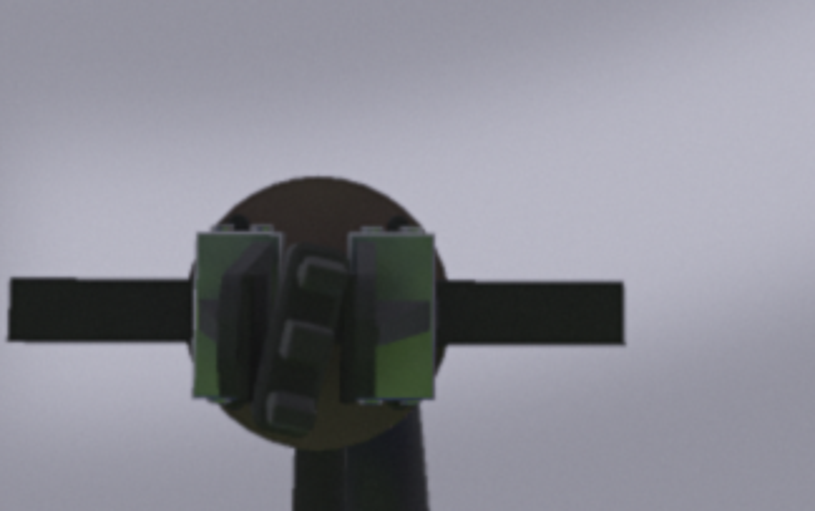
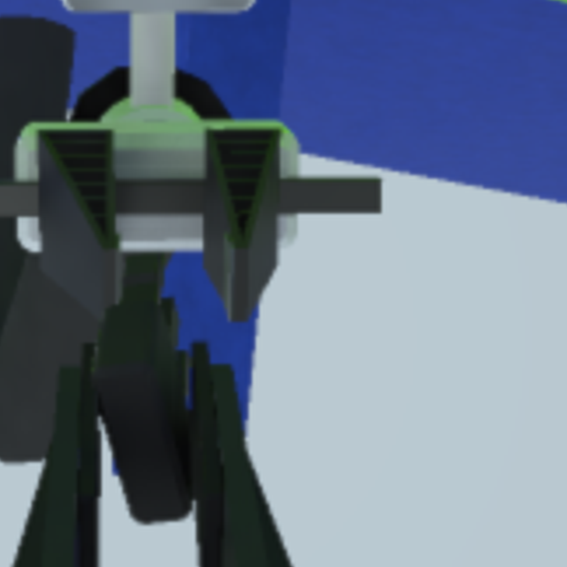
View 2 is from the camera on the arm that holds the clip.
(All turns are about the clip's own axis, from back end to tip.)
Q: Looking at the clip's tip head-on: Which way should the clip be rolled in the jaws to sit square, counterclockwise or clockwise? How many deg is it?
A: 13 deg counterclockwise
